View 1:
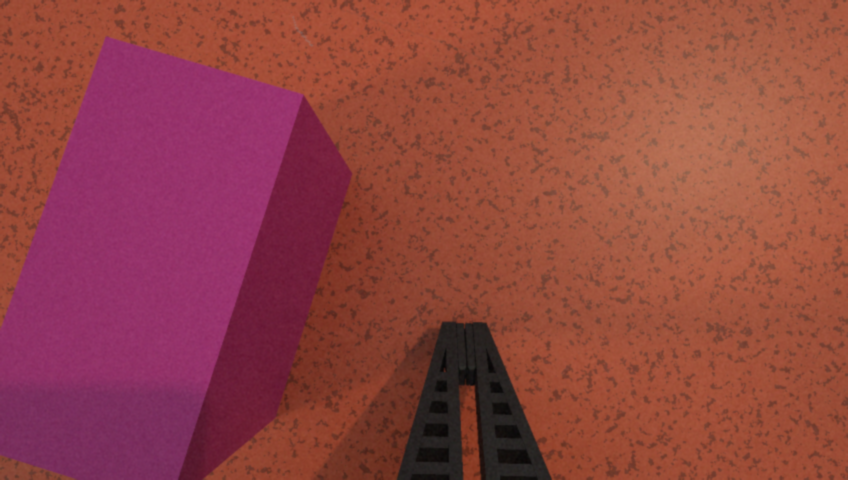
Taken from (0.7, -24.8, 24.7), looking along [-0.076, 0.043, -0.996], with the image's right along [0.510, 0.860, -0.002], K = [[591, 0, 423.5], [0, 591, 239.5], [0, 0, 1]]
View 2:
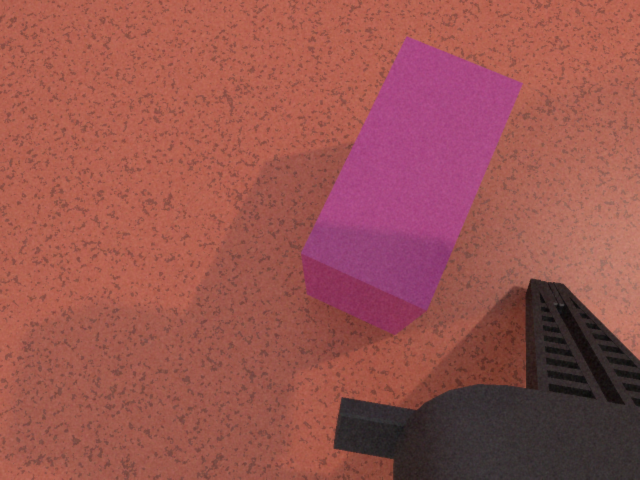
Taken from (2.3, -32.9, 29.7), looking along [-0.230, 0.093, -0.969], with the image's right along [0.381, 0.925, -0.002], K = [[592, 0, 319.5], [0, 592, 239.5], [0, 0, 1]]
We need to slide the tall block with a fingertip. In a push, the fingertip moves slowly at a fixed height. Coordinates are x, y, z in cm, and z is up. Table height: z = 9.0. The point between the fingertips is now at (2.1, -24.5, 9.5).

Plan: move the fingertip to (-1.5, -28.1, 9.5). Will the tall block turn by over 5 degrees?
No.

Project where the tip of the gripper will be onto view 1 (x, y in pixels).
(271, 282)

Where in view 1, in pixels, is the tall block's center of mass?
(210, 271)

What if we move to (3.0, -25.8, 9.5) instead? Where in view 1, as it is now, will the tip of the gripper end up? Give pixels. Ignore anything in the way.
(437, 390)

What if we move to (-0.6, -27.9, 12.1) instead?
(267, 312)

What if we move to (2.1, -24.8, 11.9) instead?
(456, 347)

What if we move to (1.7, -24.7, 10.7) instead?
(449, 325)

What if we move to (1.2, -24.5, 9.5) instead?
(445, 300)
